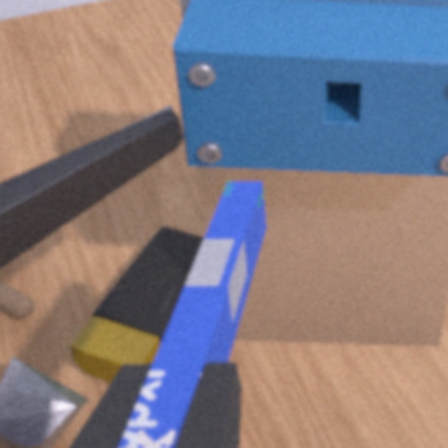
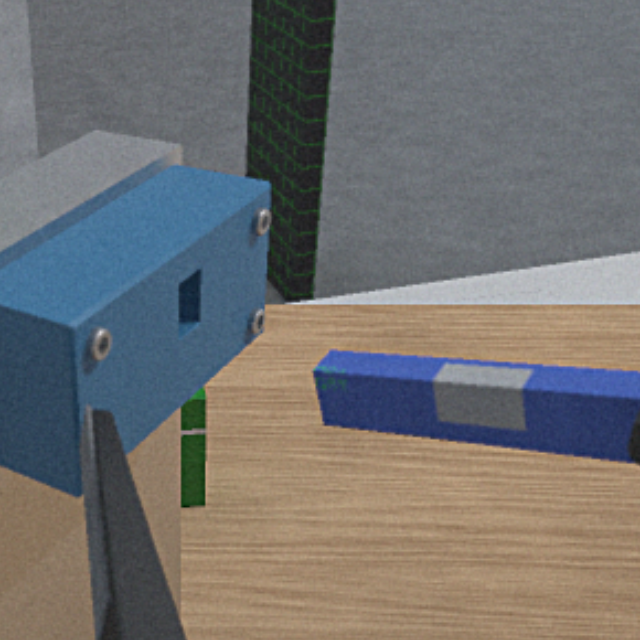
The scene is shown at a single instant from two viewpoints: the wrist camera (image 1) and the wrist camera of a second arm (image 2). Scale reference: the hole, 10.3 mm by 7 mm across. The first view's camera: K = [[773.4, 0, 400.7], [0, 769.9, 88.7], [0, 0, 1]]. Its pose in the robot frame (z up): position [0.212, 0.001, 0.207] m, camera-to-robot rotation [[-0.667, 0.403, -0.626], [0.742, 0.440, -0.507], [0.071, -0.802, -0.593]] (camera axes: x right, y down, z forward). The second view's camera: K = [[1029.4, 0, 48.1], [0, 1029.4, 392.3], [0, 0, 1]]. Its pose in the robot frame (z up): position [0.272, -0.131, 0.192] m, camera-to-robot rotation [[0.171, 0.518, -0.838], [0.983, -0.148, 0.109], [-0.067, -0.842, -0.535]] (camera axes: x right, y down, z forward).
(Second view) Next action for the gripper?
Swing the held peg's rear end 10 degrees down in the image and 9 degrees away from the camera, pivoting on its tip. Turn it 4 degrees clockwise, as seen from its rear end. Move the held peg 7 mm up in the image and 13 mm away from the camera. Then guide it straight in.
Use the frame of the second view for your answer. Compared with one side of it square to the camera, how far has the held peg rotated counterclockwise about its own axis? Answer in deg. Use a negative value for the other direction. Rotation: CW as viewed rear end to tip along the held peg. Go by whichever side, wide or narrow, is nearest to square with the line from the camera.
34
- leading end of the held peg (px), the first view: (247, 204)
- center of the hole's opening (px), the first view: (342, 103)
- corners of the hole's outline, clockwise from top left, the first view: (325, 82), (361, 83), (359, 123), (325, 122)
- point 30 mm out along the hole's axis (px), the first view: (335, 209)
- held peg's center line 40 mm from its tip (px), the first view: (187, 379)
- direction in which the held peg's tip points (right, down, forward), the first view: [0.00, -0.39, 0.92]
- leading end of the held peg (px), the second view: (327, 387)
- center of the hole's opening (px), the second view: (190, 304)
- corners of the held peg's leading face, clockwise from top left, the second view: (330, 349), (341, 404), (323, 425), (312, 370)
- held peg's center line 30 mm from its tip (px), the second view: (551, 409)
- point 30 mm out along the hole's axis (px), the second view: (360, 349)
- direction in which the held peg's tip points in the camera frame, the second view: [-0.74, -0.09, 0.67]
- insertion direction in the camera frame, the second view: [-0.80, -0.28, 0.54]
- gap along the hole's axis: 31 mm
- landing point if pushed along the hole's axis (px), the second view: (142, 333)
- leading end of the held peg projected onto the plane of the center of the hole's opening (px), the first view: (269, 94)
